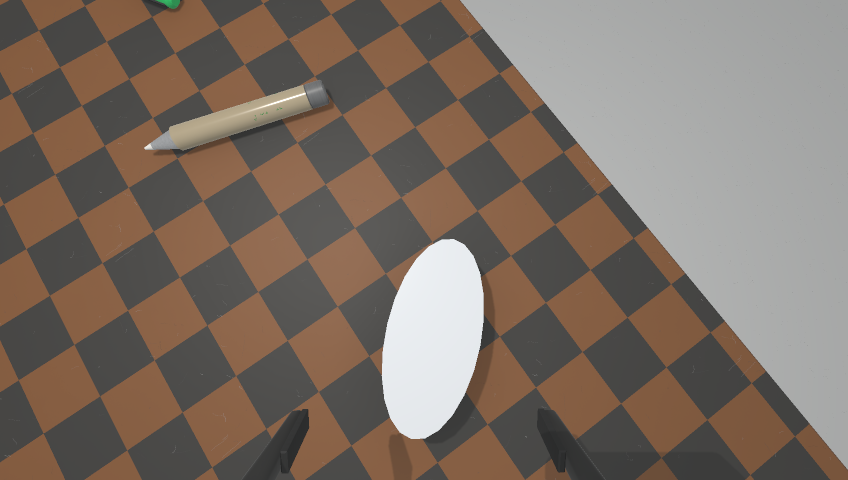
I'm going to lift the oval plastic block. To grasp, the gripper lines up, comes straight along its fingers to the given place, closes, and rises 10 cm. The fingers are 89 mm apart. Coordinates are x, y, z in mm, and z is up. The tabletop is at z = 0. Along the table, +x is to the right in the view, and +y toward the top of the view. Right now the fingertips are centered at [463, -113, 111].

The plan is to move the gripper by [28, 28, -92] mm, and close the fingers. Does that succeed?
No.
